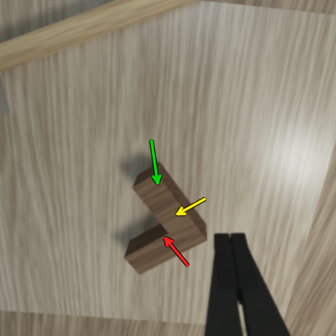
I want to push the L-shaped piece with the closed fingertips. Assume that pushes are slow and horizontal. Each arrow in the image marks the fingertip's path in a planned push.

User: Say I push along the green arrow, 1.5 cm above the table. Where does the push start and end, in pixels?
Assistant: From (151, 140) to (157, 182)

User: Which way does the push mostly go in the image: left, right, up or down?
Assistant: down

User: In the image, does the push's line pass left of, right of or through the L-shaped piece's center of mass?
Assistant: Through it

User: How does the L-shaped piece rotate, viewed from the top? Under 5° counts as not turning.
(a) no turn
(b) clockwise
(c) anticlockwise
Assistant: a
